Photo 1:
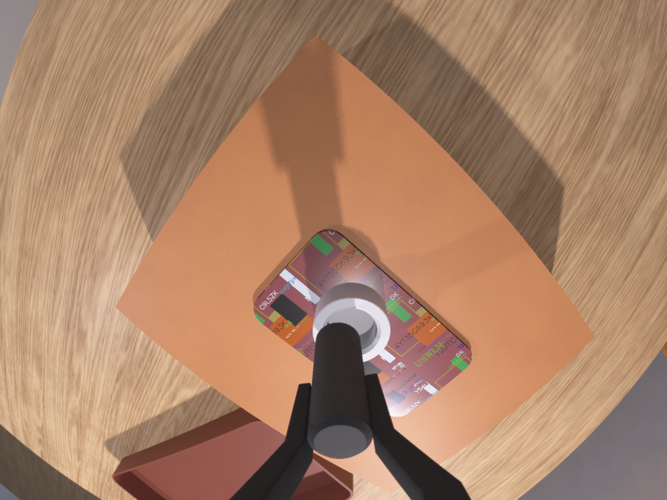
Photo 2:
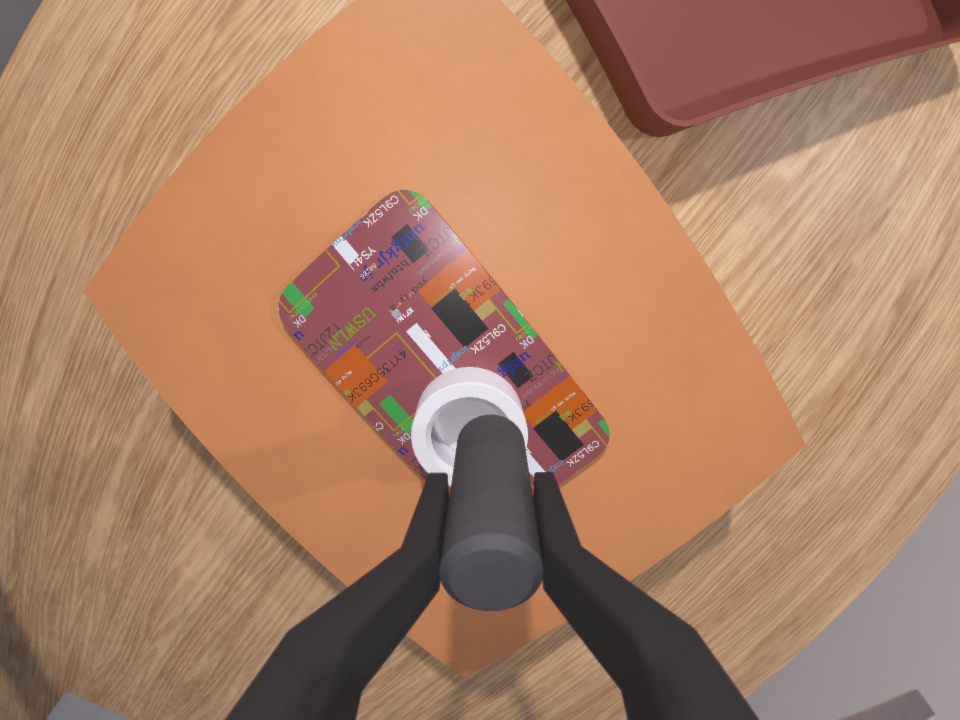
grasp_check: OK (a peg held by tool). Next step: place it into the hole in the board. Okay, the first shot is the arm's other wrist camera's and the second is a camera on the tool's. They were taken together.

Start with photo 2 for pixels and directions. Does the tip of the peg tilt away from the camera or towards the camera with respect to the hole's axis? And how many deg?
1° towards

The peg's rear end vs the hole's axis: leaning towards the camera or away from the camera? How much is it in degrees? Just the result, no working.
1° away
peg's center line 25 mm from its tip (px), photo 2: (491, 487)
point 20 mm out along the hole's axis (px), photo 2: (469, 470)
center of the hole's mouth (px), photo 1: (351, 332)
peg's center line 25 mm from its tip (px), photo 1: (338, 374)
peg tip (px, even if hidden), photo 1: (337, 339)
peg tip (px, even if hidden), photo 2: (490, 442)

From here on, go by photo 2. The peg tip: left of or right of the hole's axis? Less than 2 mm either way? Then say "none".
right

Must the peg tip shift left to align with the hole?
yes
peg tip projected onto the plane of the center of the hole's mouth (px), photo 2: (490, 437)
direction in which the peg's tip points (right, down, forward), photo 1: [0.00, -0.28, 0.96]

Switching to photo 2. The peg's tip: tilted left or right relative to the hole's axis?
right

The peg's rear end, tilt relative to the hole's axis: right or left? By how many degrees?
2° left
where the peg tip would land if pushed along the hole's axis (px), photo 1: (338, 335)
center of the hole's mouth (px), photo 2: (469, 438)
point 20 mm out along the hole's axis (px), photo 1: (352, 359)
